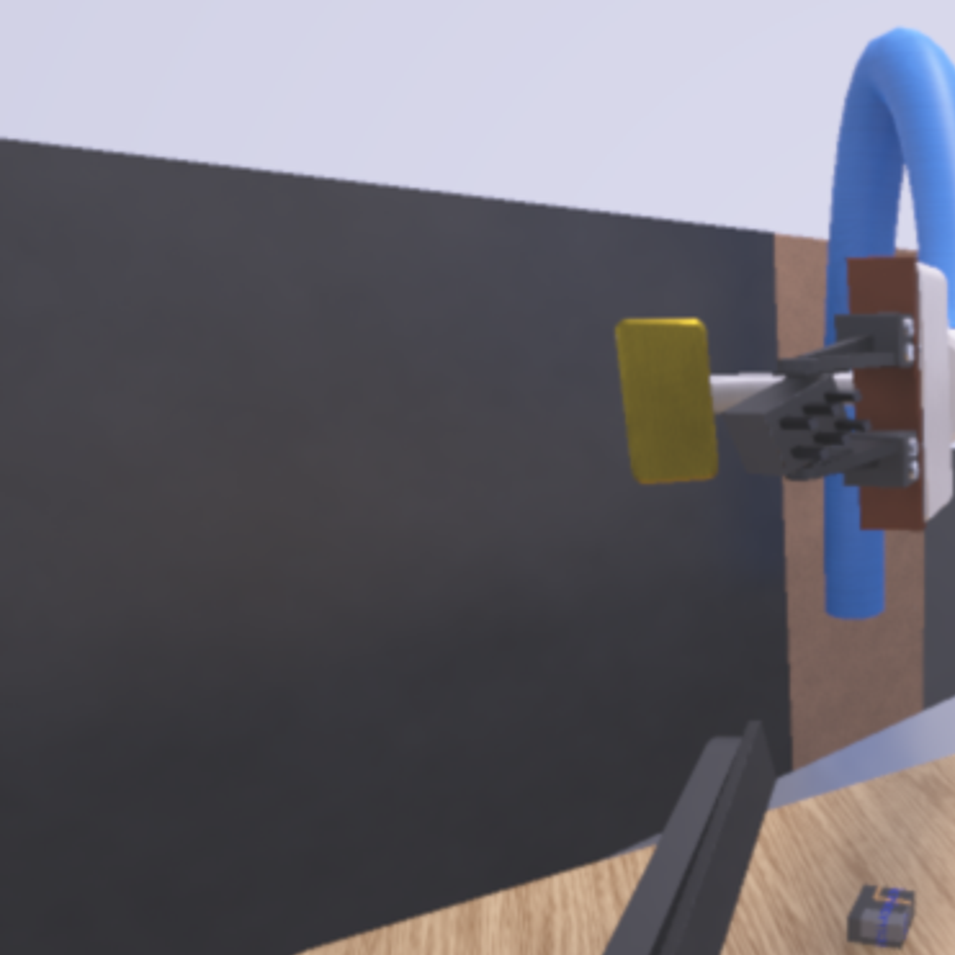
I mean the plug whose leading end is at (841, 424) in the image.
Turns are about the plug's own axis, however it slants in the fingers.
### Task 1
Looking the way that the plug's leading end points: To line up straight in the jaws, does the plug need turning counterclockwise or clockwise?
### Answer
counterclockwise
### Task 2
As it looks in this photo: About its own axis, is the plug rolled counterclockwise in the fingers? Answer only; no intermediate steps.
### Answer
yes
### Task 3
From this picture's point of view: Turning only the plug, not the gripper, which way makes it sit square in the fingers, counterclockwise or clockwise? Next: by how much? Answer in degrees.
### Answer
20.1° clockwise
